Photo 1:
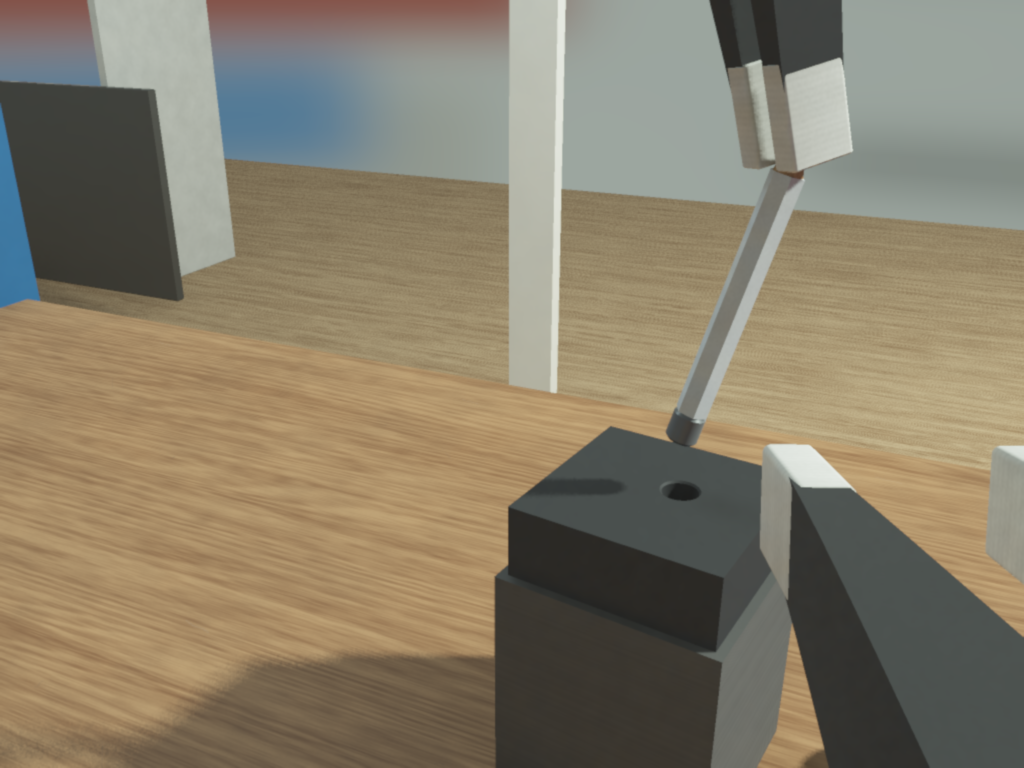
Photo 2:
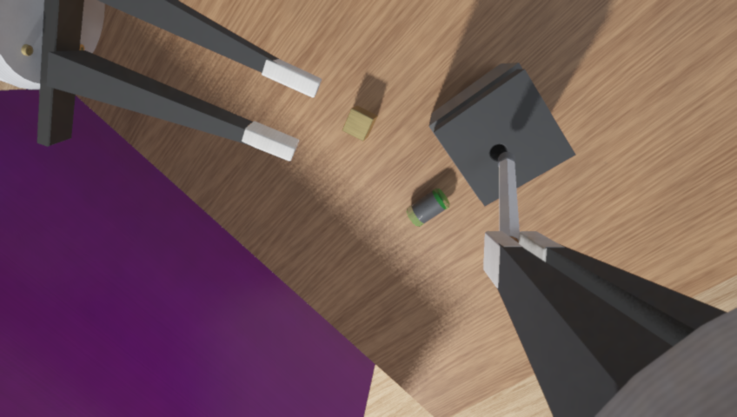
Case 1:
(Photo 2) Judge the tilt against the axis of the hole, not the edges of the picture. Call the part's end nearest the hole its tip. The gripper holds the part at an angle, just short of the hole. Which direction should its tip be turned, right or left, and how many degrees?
Left, 6 degrees
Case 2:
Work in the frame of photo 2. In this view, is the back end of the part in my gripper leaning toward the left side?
Yes
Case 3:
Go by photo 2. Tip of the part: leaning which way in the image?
Right
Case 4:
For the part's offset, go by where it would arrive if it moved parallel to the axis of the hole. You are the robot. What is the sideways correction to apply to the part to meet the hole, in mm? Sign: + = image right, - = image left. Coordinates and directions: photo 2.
-3 mm
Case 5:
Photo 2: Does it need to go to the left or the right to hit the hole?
left
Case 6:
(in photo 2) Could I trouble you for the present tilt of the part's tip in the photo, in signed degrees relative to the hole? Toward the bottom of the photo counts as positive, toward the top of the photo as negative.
-15°
